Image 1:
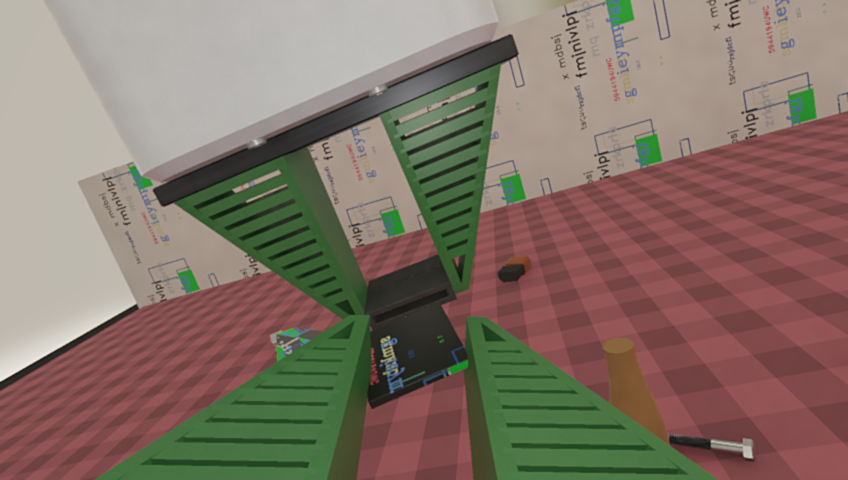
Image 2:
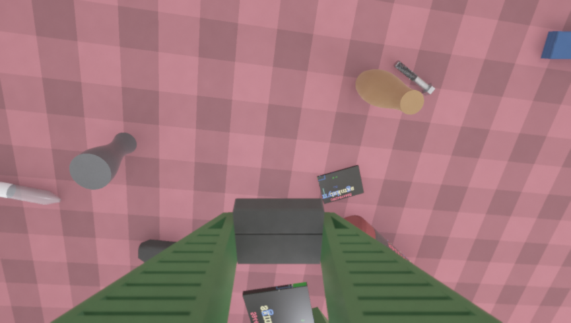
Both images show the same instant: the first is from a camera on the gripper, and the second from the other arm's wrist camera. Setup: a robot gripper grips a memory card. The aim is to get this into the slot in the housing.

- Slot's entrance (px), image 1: (410, 307)
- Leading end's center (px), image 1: (401, 321)
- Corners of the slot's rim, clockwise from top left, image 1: (372, 317), (445, 289), (449, 296), (375, 324)
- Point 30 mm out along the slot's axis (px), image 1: (412, 366)
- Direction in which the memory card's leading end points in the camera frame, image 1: [-0.17, -0.26, 0.95]
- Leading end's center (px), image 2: (274, 288)
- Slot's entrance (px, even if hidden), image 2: (278, 257)
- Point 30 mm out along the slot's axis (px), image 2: (279, 311)
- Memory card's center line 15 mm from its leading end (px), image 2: (281, 315)
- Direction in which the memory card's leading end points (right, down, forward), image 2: [-0.16, -0.88, -0.45]
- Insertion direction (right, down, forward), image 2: [0.00, -0.87, -0.49]
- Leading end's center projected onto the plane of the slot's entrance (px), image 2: (274, 264)
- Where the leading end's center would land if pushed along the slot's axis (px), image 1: (401, 300)
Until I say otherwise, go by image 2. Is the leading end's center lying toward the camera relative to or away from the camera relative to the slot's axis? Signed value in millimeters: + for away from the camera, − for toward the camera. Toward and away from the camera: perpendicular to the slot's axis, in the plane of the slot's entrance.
-3.1
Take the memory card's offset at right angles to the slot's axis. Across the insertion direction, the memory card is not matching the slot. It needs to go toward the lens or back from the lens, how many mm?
Back from the lens, 3.1 mm.
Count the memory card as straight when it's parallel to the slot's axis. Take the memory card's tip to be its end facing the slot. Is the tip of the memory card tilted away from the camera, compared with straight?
Yes
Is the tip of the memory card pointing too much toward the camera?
No
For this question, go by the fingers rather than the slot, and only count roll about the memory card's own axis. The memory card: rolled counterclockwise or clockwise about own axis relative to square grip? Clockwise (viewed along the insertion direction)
Counterclockwise
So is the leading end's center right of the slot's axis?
No
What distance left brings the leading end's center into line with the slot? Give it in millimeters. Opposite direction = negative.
-1.7
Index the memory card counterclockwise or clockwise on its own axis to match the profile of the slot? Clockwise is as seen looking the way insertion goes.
Counterclockwise
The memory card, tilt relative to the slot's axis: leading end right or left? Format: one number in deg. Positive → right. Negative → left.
-9
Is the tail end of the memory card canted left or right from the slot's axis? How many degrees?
Right, 9°
